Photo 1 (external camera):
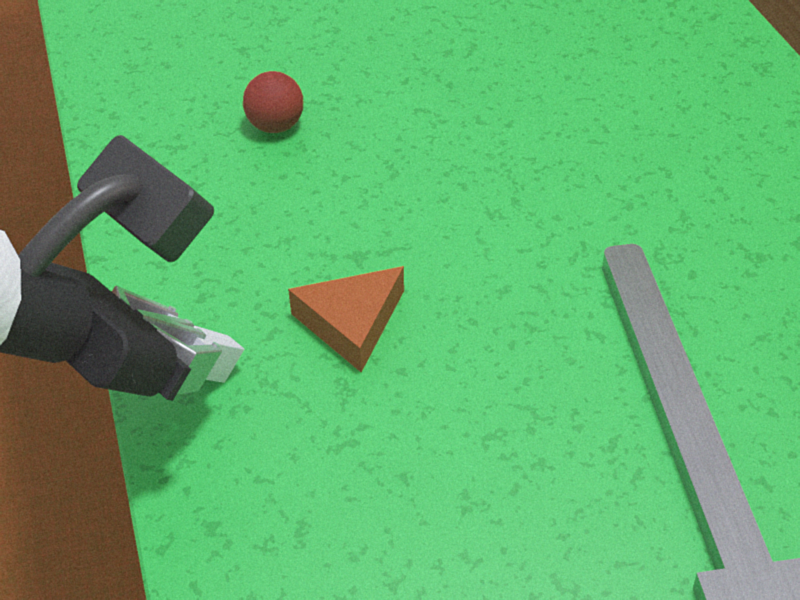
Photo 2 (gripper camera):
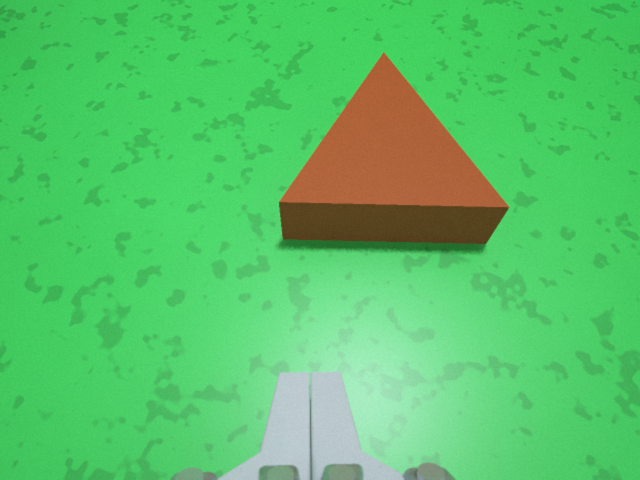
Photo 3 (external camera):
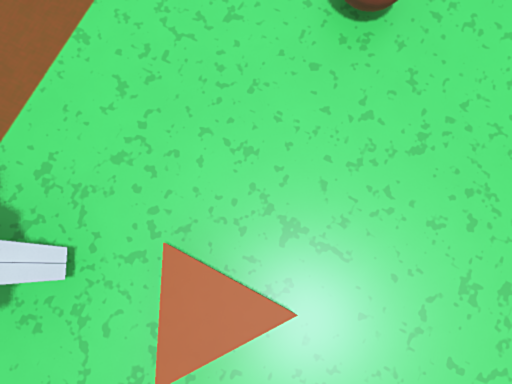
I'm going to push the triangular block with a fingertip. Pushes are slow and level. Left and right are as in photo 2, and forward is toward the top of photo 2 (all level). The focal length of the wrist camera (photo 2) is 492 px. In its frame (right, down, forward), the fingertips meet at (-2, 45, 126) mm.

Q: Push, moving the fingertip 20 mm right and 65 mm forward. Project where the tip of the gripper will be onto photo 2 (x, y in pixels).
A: (375, 204)

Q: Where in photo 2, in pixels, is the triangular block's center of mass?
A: (385, 168)

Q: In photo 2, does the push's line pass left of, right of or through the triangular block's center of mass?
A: Through it

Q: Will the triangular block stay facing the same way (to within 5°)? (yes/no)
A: yes

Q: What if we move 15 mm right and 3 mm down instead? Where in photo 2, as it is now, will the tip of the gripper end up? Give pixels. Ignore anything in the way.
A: (365, 417)

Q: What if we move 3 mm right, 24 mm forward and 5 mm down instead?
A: (323, 331)
